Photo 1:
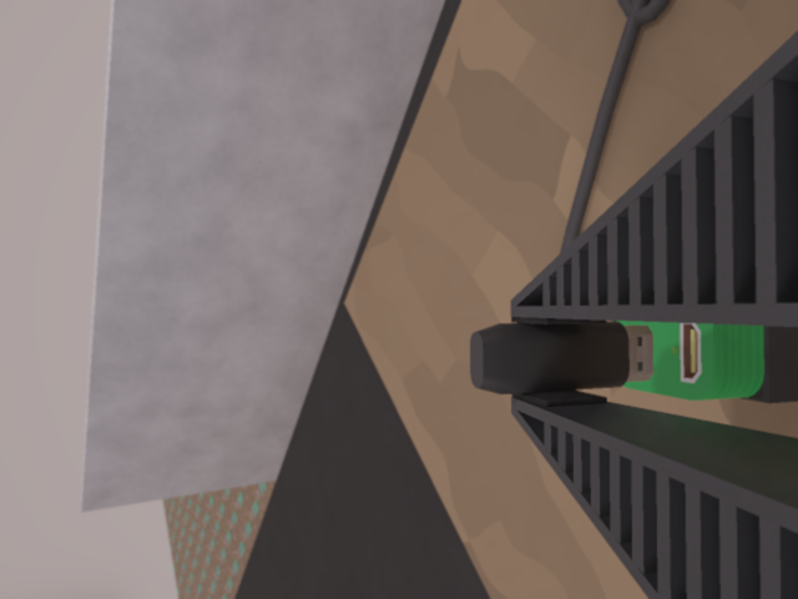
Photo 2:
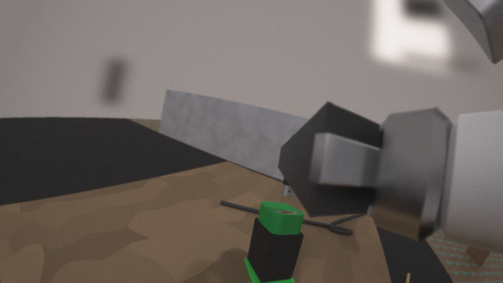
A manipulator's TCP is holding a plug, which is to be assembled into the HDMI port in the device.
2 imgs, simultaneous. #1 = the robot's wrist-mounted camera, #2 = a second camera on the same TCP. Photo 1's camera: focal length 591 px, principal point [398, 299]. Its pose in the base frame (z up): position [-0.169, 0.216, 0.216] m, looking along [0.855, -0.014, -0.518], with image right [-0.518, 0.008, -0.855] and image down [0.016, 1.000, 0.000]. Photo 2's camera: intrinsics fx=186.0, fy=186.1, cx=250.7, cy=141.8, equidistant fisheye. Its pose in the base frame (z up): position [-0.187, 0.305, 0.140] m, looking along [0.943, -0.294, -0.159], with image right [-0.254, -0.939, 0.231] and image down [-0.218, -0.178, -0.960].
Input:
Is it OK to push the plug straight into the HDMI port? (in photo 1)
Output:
Yes. It's lined up and straight, so push it straight in.
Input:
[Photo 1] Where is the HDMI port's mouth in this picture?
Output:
[690, 351]
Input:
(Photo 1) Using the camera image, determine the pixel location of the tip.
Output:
[647, 352]
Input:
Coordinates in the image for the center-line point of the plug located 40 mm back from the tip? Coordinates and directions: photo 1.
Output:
[506, 358]
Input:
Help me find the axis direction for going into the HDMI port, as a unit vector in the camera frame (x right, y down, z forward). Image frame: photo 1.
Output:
[0.95, 0.00, 0.30]
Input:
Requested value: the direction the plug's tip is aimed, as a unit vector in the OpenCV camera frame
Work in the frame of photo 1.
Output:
[0.95, -0.01, 0.30]
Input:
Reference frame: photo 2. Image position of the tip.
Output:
[290, 196]
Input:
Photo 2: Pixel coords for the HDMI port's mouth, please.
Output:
[287, 212]
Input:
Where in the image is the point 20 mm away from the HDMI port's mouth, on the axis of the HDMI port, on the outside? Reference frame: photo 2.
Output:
[292, 188]
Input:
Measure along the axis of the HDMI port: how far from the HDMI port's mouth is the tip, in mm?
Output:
13.5 mm
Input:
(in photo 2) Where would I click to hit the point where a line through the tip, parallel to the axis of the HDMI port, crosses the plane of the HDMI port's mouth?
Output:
[287, 212]
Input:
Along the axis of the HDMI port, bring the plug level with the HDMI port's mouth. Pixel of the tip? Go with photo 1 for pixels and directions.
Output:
[690, 351]
